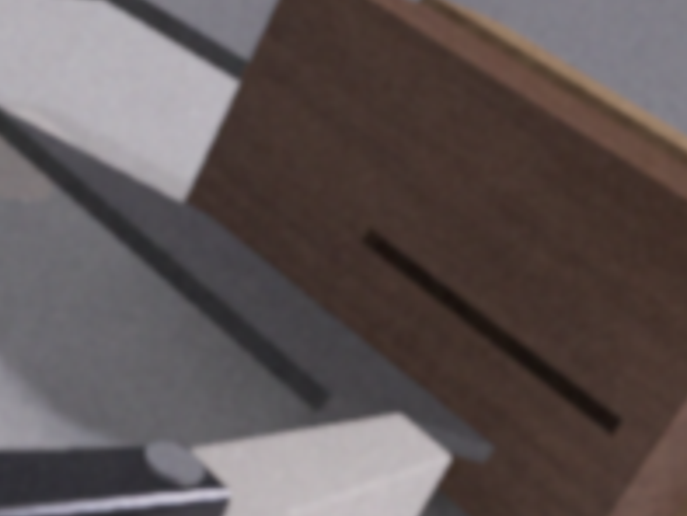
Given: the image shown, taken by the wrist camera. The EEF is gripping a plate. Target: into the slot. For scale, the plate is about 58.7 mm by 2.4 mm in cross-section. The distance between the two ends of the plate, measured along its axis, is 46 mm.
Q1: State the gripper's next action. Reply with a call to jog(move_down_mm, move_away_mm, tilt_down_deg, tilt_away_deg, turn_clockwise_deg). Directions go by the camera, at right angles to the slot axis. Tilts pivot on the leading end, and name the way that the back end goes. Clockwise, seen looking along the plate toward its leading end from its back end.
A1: jog(0.4, 0.0, 13, 10, 1)
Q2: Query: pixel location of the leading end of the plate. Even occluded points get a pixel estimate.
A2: (335, 329)
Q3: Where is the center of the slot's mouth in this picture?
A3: (483, 325)
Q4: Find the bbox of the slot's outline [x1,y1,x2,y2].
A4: [361, 226, 623, 437]
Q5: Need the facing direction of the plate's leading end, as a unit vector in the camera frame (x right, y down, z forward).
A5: [0.38, 0.21, 0.90]
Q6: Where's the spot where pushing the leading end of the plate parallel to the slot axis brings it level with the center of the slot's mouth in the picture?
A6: (483, 323)
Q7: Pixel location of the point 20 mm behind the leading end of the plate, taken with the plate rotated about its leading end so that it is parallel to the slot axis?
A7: (241, 333)
